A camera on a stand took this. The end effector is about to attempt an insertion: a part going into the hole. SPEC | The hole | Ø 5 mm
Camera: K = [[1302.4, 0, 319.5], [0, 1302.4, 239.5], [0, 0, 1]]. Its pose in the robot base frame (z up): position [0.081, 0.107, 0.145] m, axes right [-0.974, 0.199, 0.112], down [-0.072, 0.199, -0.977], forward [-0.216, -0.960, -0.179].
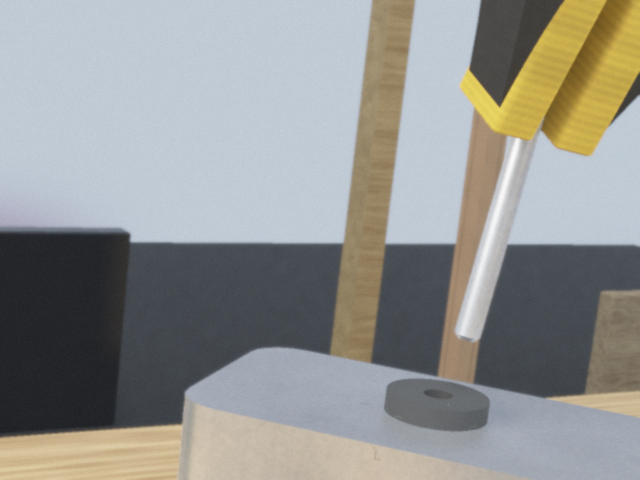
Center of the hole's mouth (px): [438, 394]
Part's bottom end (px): [466, 339]
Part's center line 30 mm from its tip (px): [515, 167]
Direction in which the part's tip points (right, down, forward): [-0.26, 0.96, 0.13]
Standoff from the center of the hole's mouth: 10 mm

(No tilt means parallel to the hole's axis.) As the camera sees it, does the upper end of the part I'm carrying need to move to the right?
No

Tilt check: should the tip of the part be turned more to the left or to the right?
right

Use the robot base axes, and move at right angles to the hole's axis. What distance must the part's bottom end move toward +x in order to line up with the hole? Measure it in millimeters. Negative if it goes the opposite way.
4

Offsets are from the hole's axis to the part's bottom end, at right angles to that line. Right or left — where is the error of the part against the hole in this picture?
Right

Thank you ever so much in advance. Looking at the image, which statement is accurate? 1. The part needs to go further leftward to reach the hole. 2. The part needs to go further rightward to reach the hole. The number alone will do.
1

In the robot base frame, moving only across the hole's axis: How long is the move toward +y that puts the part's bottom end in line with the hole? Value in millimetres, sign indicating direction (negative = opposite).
0

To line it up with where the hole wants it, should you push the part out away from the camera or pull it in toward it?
Pull in

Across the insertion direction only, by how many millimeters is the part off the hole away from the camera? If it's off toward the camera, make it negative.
+1 mm

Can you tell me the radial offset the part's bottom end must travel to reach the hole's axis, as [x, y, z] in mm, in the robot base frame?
[3.6, -0.1, 0.0]

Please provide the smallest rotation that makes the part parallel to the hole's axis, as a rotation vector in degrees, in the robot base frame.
[-1, 9, 0]
